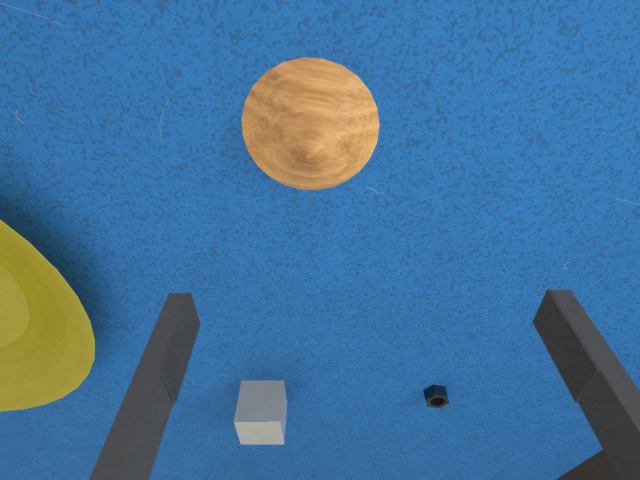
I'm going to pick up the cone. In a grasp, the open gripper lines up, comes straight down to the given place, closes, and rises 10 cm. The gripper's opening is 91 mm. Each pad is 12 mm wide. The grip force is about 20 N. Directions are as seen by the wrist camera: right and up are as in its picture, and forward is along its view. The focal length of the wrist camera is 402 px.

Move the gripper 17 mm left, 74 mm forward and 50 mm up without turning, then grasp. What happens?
It slips out of the fingers as they lift.

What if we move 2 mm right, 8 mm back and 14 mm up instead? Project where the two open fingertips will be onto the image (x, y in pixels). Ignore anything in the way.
[195, 259] and [567, 255]

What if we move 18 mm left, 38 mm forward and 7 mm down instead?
[177, 309] and [430, 307]
